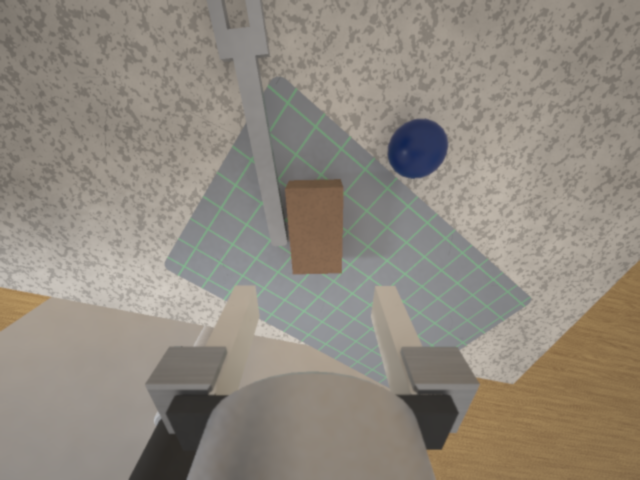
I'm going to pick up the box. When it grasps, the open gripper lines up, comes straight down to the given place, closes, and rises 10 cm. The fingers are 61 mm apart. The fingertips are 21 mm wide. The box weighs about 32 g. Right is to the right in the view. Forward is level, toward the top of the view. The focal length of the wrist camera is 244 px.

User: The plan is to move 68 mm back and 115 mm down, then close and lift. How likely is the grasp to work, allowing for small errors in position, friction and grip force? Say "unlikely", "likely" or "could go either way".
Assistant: unlikely

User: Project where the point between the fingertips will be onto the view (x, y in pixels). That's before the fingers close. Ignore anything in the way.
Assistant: (316, 277)

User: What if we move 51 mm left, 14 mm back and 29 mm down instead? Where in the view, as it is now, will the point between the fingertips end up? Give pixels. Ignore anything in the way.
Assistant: (238, 289)

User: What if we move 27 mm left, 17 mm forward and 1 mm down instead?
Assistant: (261, 273)
